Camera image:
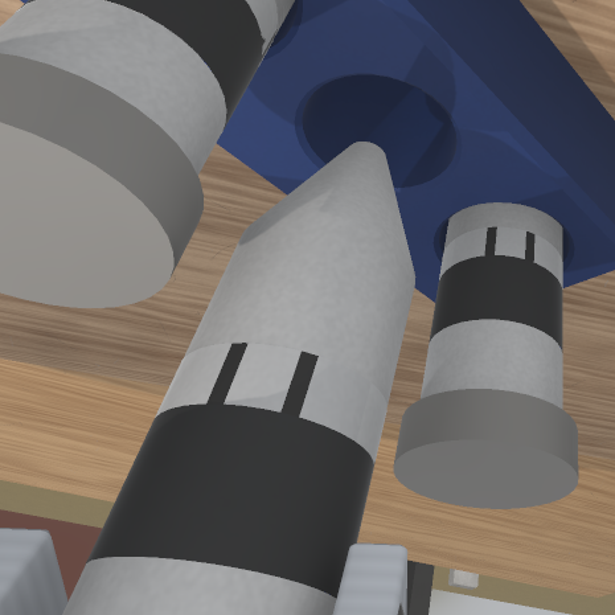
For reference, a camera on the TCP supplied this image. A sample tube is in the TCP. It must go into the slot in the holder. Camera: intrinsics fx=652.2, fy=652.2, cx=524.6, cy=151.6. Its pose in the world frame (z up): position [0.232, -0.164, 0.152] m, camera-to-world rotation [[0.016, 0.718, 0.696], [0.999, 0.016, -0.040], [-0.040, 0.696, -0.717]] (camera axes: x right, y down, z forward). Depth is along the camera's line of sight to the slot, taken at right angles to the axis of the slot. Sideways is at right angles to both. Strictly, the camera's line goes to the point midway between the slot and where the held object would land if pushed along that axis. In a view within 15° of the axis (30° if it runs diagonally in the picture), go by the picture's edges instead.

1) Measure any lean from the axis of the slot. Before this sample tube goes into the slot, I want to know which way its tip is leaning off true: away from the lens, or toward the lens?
Toward the lens

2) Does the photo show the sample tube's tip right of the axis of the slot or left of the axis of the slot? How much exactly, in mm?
left, 1.2 mm

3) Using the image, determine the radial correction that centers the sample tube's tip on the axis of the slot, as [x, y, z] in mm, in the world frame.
[4.3, -0.4, 0.0]

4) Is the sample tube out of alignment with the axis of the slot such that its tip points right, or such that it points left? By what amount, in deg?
right, 1°

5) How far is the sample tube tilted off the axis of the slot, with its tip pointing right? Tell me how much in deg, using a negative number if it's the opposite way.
1

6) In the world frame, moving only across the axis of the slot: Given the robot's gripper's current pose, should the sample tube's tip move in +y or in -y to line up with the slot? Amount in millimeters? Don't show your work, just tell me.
-y, 0.4 mm

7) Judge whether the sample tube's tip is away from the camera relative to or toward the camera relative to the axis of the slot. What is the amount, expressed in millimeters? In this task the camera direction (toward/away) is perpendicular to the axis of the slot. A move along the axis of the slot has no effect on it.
toward, 4.1 mm

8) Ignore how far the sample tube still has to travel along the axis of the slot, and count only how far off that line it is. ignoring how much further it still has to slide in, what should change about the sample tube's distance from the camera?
make it farther

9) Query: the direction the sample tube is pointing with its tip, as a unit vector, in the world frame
[-0.03, 0.04, -1.00]
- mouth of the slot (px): x=379, y=139
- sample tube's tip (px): x=367, y=154
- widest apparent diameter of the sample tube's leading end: 38 px
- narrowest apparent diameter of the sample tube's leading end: 24 px
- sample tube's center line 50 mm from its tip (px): x=251, y=492
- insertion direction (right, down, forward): [0.04, -0.70, 0.72]
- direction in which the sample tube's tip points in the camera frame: [0.08, -0.71, 0.70]
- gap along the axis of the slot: 8.0 mm
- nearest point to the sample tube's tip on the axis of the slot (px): x=369, y=173
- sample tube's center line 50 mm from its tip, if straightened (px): x=264, y=489
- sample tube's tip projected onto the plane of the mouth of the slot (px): x=377, y=121
